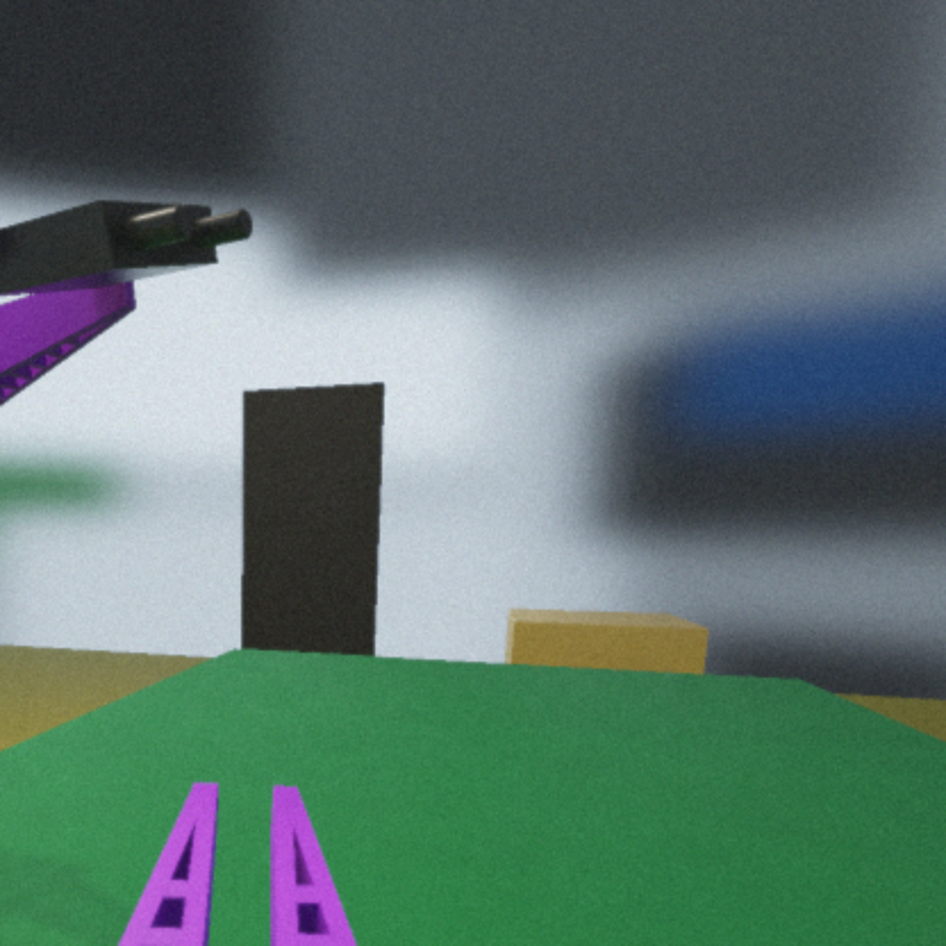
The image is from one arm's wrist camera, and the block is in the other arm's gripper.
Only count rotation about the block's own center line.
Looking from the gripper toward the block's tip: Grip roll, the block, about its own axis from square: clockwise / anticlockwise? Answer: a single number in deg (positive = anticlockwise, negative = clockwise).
-18
